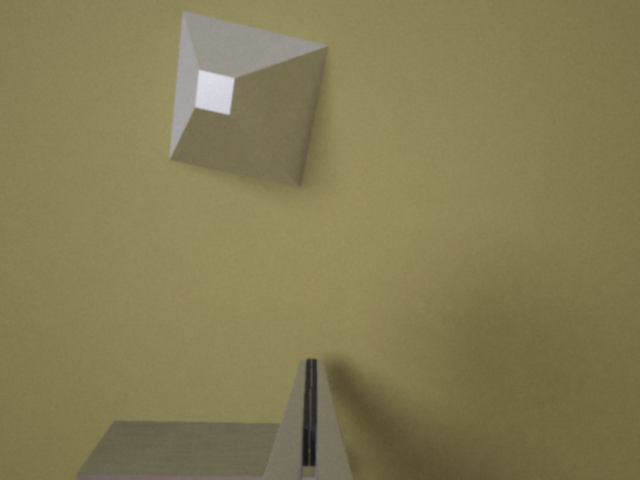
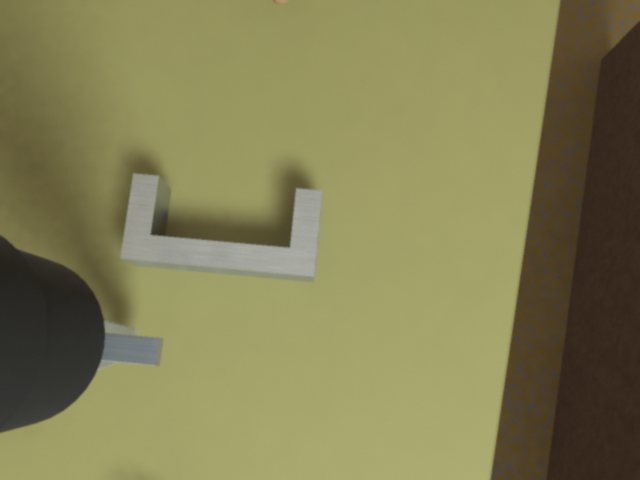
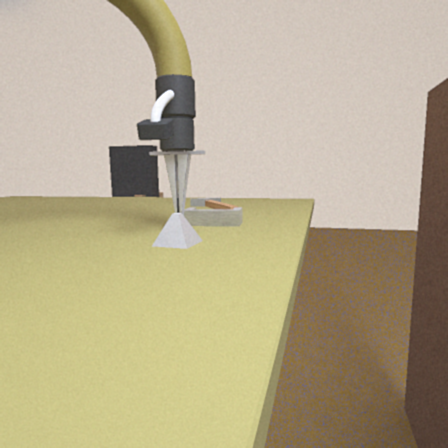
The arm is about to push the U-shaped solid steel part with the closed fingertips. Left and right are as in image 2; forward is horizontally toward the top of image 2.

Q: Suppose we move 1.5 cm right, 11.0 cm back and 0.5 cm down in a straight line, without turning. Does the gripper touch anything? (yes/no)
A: yes
